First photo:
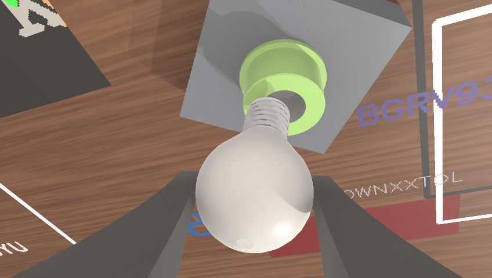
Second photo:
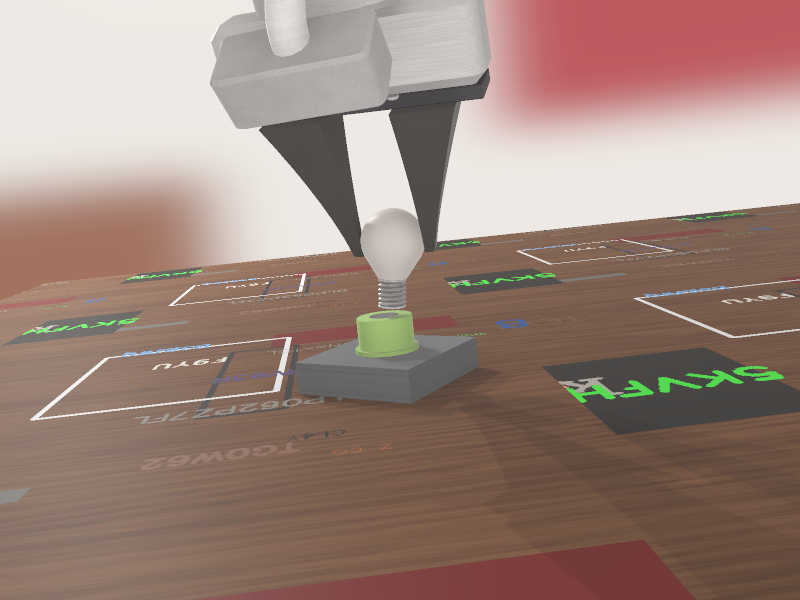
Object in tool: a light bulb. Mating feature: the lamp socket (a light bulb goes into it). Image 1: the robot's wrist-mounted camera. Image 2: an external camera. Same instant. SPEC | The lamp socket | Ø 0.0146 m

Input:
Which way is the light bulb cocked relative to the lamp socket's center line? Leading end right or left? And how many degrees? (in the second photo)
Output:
left, 6.4°
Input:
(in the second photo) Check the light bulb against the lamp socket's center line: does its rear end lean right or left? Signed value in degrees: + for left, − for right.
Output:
-6.4
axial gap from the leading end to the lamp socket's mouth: 0.44 cm
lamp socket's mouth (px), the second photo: (384, 315)
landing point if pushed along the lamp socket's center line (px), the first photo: (268, 103)
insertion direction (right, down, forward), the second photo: [0.10, 0.98, 0.16]
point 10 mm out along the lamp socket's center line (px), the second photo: (381, 295)
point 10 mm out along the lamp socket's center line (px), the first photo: (284, 128)
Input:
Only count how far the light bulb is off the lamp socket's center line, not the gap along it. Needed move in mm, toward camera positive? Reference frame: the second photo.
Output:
-2.9 mm
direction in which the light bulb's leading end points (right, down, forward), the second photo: [-0.01, 0.98, 0.19]
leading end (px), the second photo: (392, 306)
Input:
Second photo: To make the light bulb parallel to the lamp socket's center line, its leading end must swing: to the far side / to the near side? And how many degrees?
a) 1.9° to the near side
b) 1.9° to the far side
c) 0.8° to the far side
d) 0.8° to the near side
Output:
a
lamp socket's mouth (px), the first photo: (283, 107)
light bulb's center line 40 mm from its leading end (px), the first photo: (249, 218)
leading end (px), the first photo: (268, 112)
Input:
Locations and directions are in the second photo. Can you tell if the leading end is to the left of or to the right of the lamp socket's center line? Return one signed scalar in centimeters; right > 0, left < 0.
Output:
0.43
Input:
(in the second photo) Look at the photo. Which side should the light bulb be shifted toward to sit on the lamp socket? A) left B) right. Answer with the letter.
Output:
A
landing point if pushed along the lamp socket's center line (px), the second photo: (393, 315)
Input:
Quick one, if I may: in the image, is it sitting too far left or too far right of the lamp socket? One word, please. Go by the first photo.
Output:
left
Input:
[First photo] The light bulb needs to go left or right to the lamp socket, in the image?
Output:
Right
